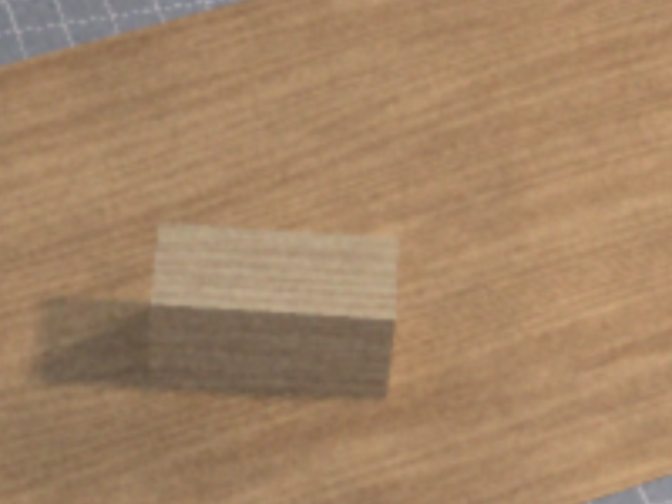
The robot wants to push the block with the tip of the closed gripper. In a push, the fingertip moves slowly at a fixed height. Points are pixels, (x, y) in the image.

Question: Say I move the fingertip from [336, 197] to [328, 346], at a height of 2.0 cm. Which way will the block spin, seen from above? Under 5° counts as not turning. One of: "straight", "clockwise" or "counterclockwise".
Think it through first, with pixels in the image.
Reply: In the image, it goes mostly down.
The center of mass is at [272, 310]. Projected to the push's height, it's at [273, 304].
The push's line passes right of the center of mass.
Pushing down, right of the center of mass, turns it clockwise.
Answer: clockwise
